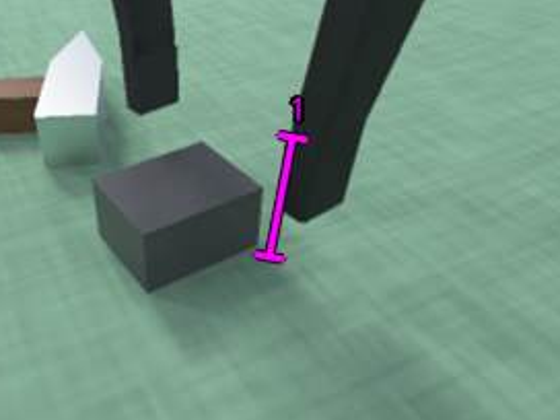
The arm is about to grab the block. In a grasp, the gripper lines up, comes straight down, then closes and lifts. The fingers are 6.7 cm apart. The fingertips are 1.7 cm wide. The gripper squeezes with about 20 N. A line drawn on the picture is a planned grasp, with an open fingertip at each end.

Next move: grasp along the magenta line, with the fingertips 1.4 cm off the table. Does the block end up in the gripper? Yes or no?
No
